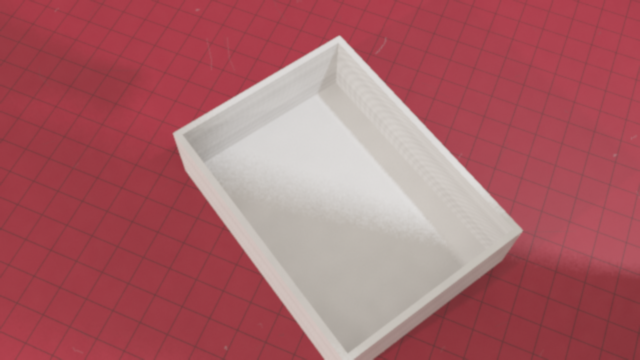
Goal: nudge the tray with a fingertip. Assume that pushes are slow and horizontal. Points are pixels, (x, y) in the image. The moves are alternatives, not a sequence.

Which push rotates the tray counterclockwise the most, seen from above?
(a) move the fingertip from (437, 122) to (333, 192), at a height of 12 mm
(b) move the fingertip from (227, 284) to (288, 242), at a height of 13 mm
(a)

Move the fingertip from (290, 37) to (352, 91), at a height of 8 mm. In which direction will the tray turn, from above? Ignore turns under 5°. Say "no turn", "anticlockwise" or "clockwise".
clockwise

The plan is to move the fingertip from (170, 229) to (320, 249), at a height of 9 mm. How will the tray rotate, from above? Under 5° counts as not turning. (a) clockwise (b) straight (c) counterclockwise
c

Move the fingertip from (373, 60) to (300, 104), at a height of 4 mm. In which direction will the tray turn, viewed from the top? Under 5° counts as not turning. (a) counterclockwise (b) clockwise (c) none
a

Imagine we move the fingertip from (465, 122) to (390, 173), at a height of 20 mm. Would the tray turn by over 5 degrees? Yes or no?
No

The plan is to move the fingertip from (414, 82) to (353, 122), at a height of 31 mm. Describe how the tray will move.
It slides, and turns counterclockwise by about 10° (seen from above).
